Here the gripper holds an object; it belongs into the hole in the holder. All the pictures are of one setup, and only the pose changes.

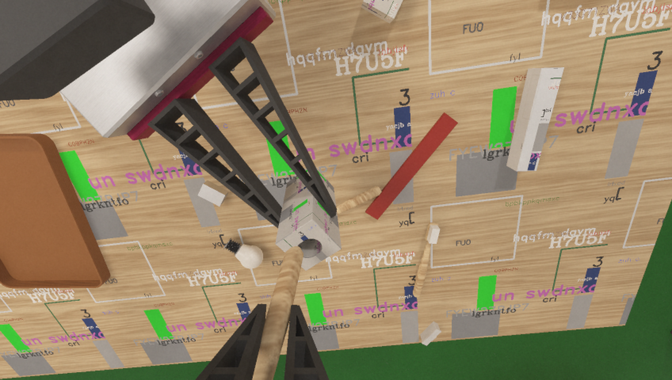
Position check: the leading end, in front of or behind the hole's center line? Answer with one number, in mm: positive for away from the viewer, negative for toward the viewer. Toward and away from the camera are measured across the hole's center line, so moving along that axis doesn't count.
-2.8

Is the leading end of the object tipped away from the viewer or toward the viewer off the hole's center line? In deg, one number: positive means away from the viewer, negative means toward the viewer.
-5.4

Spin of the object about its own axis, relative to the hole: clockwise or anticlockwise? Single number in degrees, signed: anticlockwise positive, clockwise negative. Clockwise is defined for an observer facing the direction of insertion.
-13.7

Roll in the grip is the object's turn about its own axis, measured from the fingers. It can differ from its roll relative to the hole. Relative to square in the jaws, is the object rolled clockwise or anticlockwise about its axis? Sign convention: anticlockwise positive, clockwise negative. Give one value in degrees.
30.6
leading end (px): (295, 249)
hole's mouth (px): (309, 248)
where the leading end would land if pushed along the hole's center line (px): (295, 244)
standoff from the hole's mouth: 4.7 mm

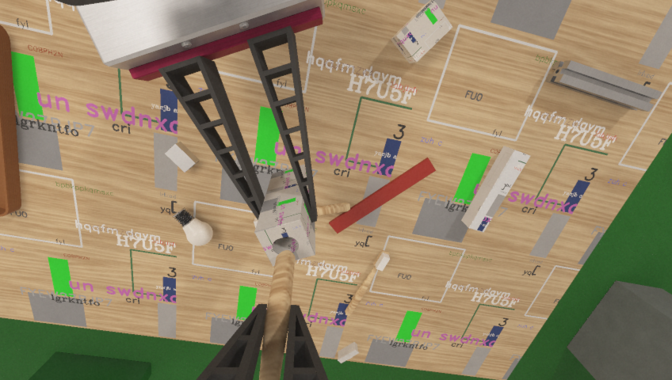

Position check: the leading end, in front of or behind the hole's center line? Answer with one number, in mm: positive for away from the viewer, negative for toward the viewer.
0.3

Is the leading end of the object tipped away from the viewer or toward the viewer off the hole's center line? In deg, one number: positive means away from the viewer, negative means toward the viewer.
0.1

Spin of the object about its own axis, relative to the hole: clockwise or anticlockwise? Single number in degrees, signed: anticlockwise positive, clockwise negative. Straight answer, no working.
0.0

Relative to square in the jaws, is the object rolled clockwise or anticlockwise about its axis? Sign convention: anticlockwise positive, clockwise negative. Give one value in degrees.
23.3
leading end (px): (286, 253)
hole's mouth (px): (285, 246)
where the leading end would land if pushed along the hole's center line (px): (287, 246)
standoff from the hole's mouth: 6.4 mm

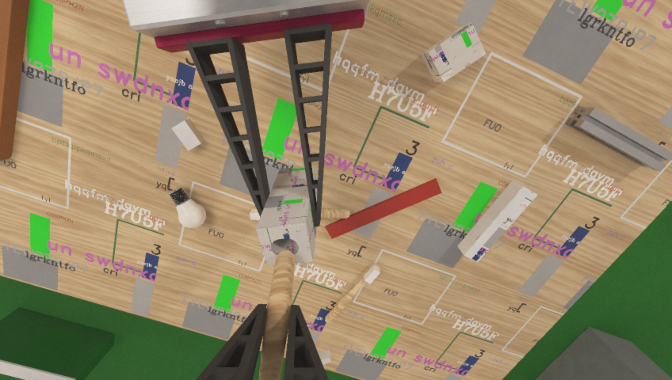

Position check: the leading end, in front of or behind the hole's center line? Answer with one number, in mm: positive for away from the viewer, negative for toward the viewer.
4.1

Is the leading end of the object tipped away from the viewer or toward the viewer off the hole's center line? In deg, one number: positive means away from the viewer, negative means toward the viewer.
1.1

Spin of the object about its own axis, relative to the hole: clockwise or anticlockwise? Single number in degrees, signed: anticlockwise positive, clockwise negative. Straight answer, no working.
0.4

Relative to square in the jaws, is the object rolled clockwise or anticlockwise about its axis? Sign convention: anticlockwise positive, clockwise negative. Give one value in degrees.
14.4
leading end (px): (286, 253)
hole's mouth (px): (284, 247)
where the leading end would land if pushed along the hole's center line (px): (286, 253)
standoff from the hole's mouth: 0.3 mm
